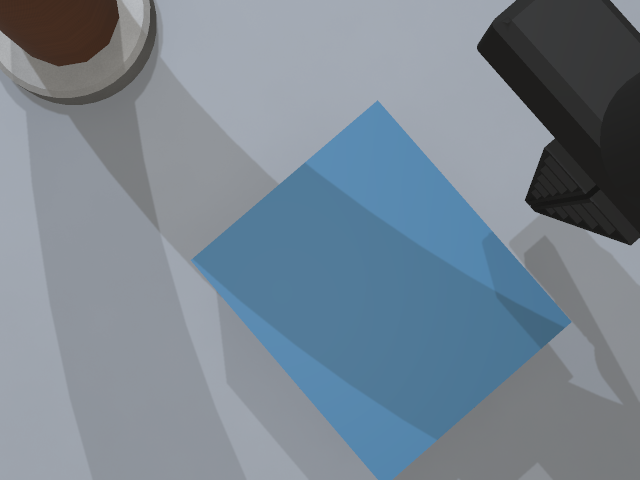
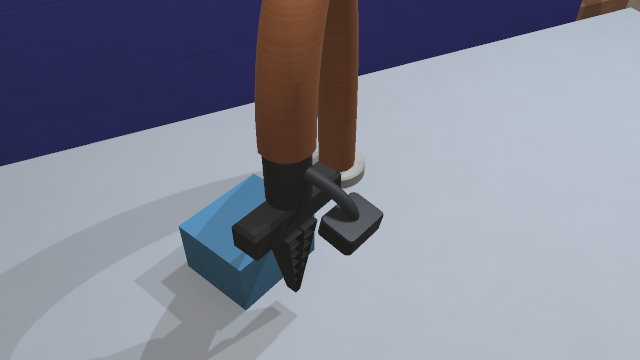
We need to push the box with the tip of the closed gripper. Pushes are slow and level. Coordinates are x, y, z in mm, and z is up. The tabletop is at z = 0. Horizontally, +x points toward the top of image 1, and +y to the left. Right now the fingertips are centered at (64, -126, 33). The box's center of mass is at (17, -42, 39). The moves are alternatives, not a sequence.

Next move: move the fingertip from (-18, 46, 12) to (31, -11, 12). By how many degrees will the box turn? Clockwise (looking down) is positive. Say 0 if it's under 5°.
15

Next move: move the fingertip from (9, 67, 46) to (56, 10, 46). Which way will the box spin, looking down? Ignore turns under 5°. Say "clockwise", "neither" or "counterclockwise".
clockwise

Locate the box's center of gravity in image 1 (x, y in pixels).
(374, 290)

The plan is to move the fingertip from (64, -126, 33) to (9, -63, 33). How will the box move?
It slides, and turns clockwise by about 10° (seen from above).

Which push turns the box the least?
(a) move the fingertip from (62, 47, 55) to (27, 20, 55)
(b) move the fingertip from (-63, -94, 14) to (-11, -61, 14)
(b)

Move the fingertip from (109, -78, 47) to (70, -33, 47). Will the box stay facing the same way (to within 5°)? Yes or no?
No

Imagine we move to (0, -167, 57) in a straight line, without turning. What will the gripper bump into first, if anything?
Nothing

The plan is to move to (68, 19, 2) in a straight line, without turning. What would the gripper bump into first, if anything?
The box

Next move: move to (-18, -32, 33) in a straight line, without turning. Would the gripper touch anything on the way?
Yes

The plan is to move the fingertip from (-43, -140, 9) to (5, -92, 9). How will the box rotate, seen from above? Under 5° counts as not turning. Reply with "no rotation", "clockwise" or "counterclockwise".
counterclockwise

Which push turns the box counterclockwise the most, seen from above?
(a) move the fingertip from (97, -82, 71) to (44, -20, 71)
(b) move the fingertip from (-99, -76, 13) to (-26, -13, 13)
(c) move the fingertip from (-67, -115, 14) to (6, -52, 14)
(a)

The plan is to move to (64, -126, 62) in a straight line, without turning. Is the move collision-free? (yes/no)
yes

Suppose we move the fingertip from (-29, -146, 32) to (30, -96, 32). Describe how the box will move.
It slides, and turns counterclockwise by about 20° (seen from above).

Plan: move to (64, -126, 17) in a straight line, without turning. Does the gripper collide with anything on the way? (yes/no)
no

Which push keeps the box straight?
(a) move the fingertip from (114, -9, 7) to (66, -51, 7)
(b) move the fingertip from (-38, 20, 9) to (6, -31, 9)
(b)

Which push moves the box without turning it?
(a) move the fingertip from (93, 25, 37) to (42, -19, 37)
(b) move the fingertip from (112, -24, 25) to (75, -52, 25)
(a)
